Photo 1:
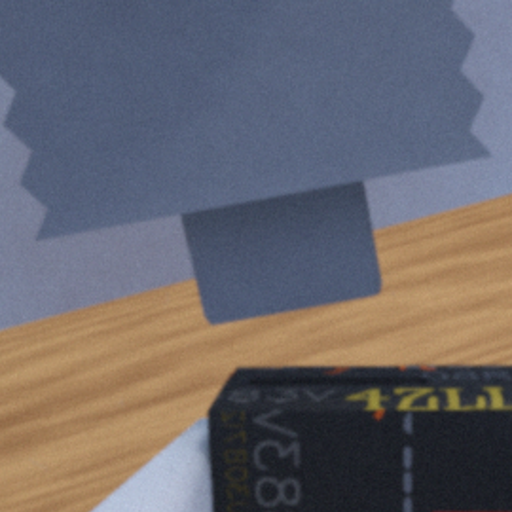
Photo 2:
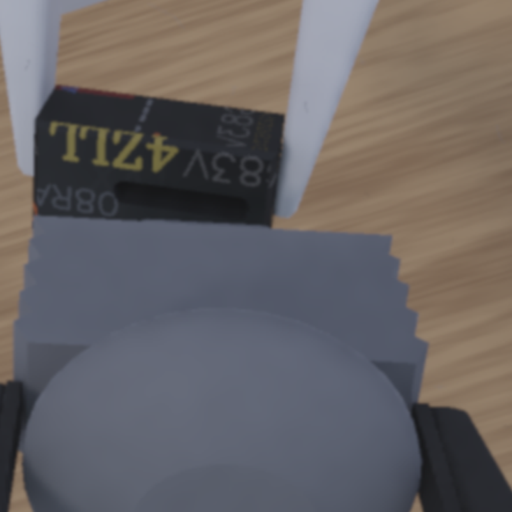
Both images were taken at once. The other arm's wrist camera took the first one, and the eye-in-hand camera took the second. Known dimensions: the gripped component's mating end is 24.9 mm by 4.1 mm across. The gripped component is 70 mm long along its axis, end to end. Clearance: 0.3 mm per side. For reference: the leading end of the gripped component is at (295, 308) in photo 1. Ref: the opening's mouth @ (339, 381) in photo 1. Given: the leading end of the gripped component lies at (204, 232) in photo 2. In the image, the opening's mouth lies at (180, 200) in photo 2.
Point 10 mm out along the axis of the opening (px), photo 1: (337, 310)
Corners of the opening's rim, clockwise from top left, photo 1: (250, 378), (428, 376), (430, 384), (247, 385)
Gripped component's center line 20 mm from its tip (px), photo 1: (264, 160)
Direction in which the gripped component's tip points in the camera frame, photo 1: [0.18, 0.94, 0.28]
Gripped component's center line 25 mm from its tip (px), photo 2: (210, 316)
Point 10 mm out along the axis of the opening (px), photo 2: (171, 227)
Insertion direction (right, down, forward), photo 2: [0.19, -0.38, 0.90]
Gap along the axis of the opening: 10.4 mm
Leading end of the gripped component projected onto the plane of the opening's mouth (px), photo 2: (212, 203)
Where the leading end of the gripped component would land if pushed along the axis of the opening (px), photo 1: (297, 382)
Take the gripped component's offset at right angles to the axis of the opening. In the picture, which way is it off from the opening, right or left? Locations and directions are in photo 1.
left
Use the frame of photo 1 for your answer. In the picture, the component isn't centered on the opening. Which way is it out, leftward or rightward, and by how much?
Leftward, 5.9 mm
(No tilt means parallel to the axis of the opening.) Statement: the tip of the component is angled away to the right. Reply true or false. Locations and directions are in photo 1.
true
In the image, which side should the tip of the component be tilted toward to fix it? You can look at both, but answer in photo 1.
Left
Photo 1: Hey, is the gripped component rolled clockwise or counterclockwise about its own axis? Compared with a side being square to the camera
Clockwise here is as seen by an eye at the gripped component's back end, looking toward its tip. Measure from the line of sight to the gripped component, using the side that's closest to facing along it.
Clockwise
